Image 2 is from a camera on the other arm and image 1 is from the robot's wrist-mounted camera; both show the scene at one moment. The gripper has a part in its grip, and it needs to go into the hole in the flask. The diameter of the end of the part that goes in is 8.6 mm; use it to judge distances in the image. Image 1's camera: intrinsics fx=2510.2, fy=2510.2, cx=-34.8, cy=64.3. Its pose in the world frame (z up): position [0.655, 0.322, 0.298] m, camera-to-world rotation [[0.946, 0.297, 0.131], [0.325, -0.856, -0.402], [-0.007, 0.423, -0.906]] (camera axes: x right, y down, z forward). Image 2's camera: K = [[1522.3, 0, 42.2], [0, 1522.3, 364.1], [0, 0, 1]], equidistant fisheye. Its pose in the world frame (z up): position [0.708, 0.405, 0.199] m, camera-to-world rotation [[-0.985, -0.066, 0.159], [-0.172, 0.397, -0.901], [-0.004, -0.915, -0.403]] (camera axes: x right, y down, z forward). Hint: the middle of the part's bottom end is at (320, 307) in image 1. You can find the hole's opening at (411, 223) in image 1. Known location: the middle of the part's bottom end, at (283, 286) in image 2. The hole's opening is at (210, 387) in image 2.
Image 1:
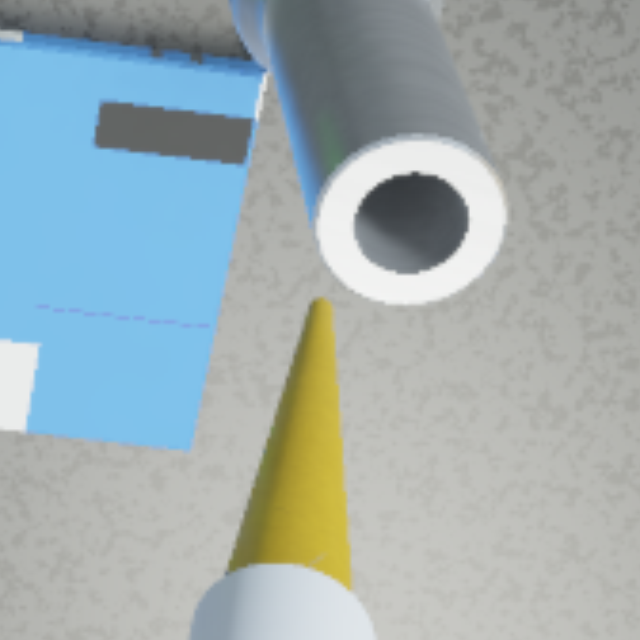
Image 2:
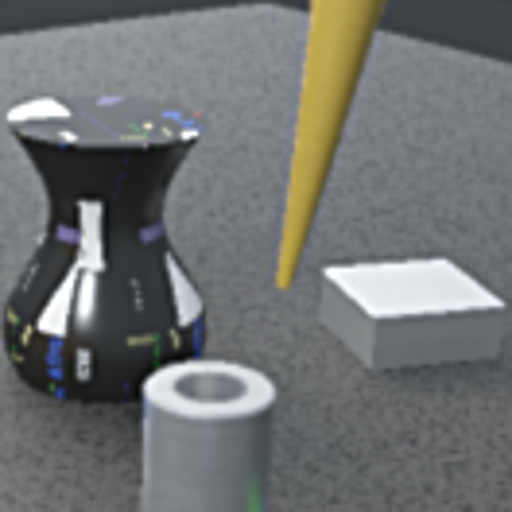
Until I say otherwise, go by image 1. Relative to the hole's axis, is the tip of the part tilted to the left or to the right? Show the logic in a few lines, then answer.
Tip at (320, 307)
30 mm back along its center line: (292, 548)
If it were straight, that would be at (378, 551)
The difference has a component of 81.7 px to the left
At about 15.91 px/mm, that's 81.7 / 15.91 = 5.1 mm
Its rear end leans asin(5.1 / 30) = 10° that way, so its tip points to the right
Final answer: Right
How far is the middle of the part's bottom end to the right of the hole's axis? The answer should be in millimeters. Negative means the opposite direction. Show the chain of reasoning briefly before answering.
Tip at (320, 307), hole at (411, 223)
Gap along the axis ≈ 11.8 mm
Pushed straight in, it lands at (302, 230)
Its miss has a component of 106.6 px to the left
Scale that way ≈ 12.93 px/mm
Offset = 106.6 / 12.93 = 8.2 mm
Final answer: -8.2
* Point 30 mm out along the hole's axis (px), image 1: (479, 438)
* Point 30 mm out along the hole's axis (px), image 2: (220, 137)
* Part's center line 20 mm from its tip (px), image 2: (322, 119)
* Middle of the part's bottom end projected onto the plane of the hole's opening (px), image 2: (277, 379)
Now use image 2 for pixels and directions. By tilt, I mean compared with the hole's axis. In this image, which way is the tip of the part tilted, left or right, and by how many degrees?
Left, 10 degrees
